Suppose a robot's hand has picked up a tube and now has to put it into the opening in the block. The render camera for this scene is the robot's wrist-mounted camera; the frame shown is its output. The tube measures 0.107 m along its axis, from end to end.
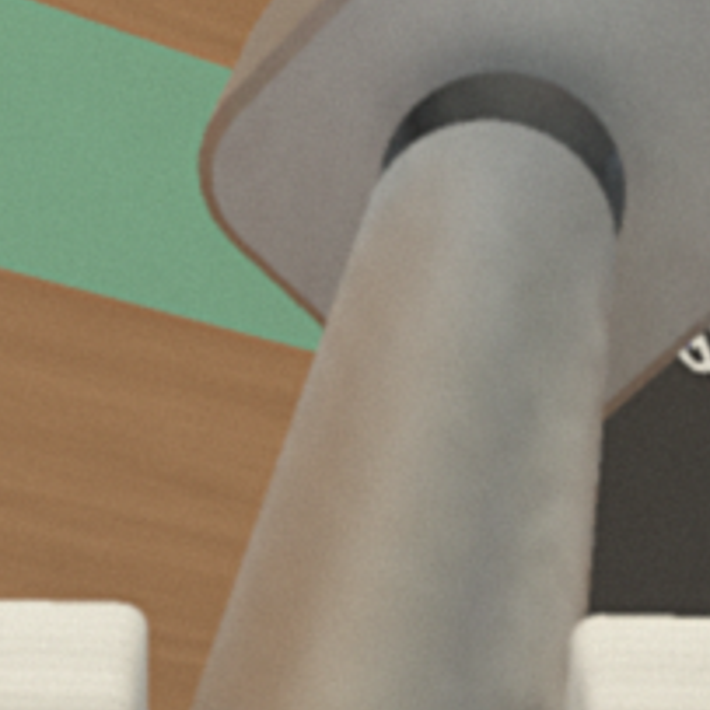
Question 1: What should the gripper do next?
Swing the tube's back end 4 degrees farther from the camera, pivoting on its tip. Then slide it straight in.
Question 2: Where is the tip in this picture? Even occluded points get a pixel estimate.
(488, 248)
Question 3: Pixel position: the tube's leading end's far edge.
(463, 366)
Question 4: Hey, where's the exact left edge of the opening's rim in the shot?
(380, 167)
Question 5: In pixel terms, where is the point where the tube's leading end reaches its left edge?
(363, 221)
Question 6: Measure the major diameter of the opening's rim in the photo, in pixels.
248 px
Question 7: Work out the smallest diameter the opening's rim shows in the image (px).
237 px
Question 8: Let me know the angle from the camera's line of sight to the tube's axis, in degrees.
18 degrees
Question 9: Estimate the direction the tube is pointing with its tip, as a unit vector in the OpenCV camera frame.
[0.09, -0.49, 0.87]
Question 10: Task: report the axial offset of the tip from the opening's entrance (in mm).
12.0 mm
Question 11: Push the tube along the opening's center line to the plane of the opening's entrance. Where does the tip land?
(500, 192)
